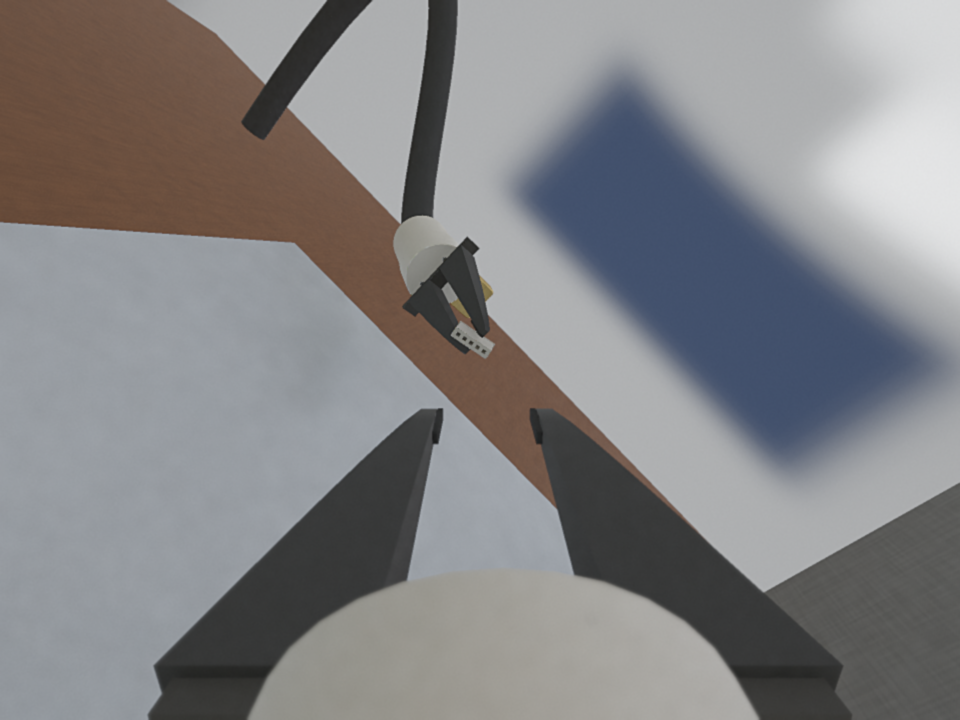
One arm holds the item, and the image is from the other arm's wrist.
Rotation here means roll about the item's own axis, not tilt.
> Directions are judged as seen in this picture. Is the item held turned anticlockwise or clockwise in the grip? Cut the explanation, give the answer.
Anticlockwise
